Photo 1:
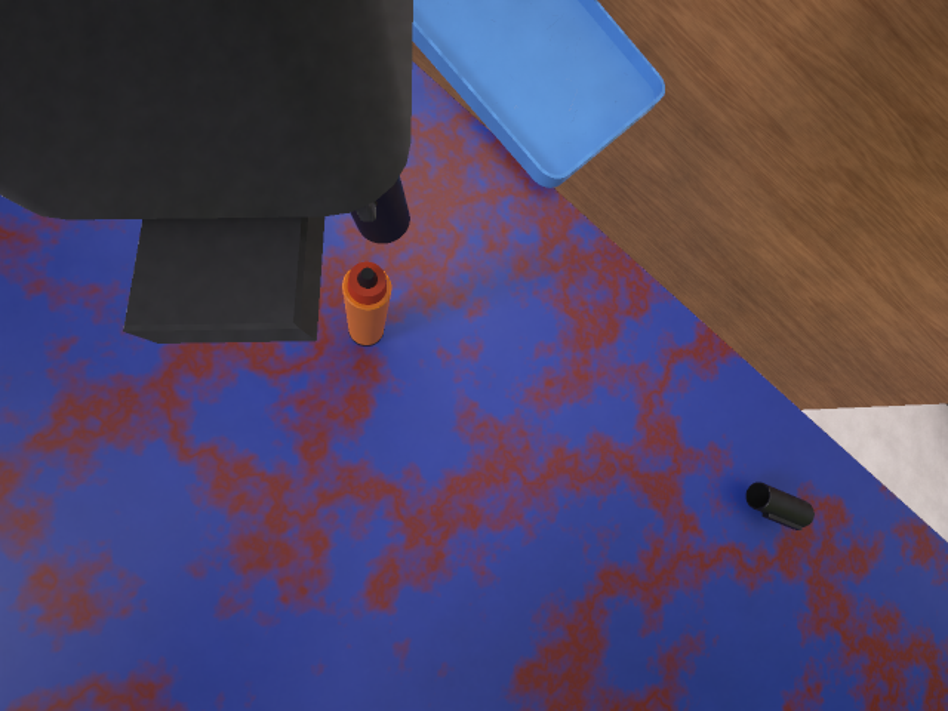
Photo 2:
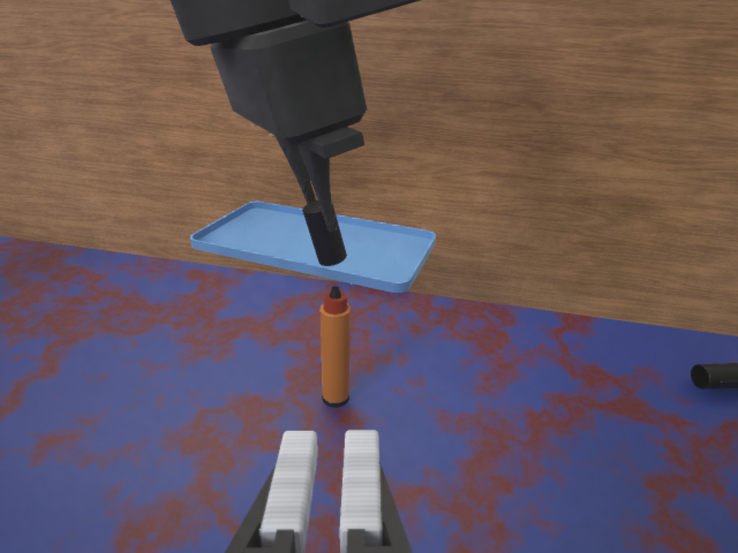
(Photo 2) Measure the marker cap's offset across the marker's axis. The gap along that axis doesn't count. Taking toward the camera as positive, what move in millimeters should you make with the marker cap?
15.6 mm
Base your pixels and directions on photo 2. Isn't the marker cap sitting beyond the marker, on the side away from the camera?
Yes
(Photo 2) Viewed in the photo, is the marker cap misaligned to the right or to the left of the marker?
Left
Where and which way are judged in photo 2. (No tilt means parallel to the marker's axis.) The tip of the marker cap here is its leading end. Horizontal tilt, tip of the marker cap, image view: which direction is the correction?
Left
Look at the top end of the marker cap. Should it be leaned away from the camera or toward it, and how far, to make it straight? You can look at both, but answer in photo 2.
Away from the camera, 3 degrees
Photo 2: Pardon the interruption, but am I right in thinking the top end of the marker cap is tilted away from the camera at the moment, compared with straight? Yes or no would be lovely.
No
